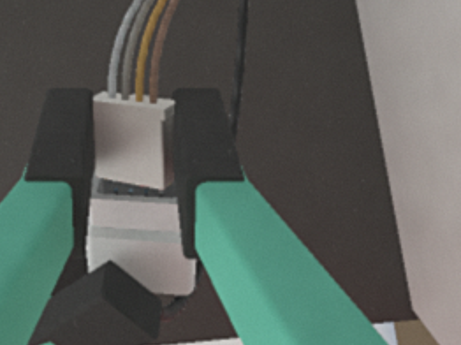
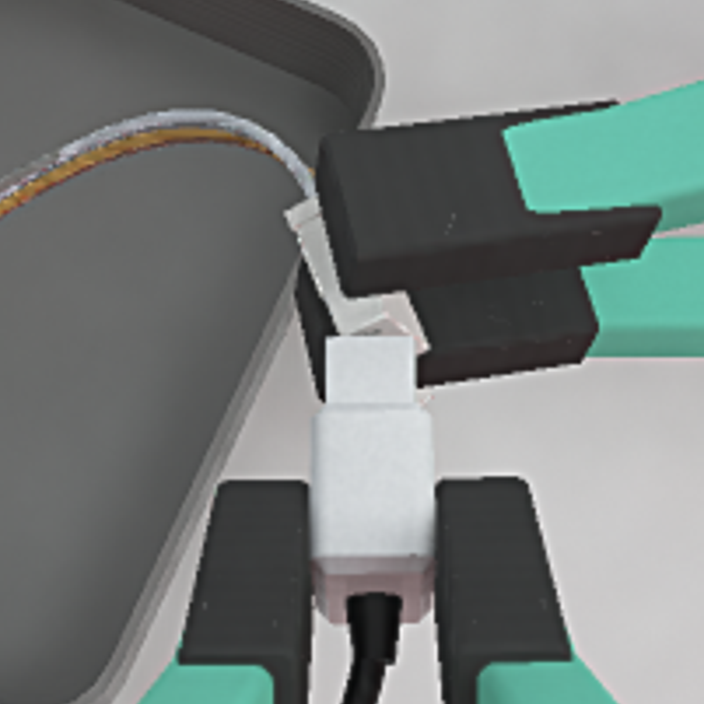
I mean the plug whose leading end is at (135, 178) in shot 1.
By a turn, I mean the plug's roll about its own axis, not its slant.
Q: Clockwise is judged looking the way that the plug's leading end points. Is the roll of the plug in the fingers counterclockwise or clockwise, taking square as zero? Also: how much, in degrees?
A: Clockwise, 30 deg
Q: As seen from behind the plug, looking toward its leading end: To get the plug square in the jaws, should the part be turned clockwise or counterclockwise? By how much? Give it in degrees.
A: Counterclockwise, 30 deg
